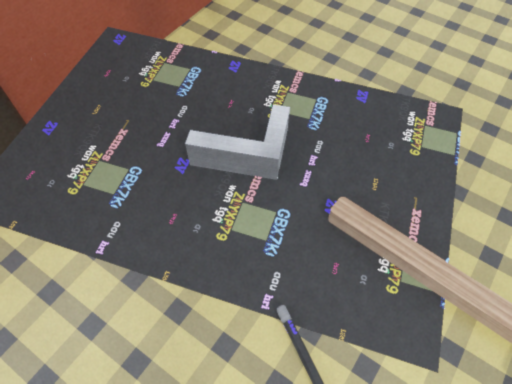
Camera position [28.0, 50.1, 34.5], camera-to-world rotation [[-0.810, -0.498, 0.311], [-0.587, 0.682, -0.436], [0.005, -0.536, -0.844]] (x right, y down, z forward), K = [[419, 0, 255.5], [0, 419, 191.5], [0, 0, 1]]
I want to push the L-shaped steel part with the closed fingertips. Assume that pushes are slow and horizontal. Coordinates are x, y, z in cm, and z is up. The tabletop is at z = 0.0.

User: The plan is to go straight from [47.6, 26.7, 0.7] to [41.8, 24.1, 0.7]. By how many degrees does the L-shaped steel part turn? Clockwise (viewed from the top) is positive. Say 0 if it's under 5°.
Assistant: 28
